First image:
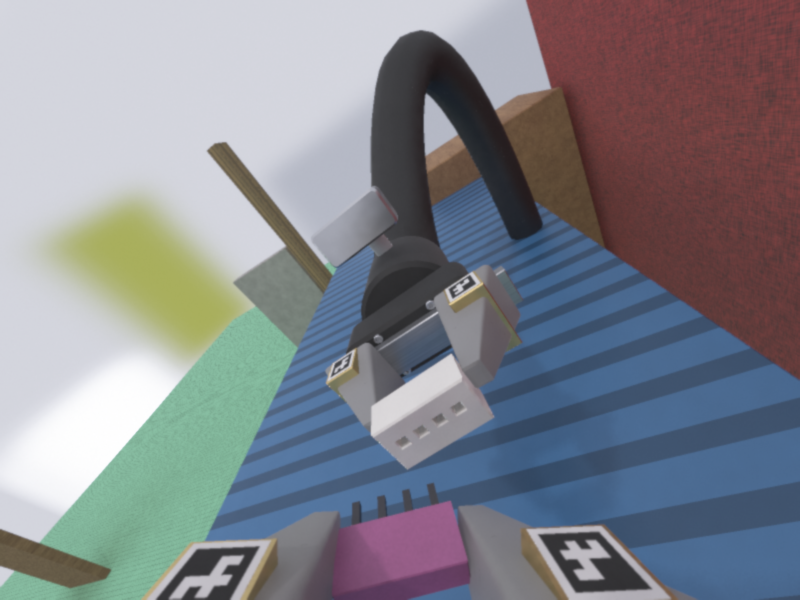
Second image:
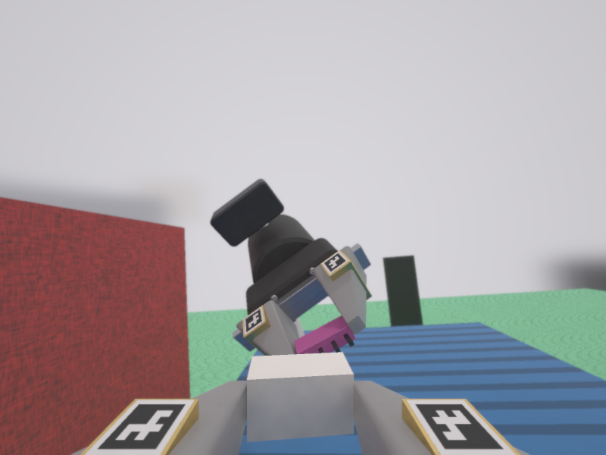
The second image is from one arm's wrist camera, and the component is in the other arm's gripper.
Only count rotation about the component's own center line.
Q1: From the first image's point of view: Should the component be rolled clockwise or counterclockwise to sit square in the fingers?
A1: Clockwise
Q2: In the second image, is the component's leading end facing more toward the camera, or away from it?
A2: Toward
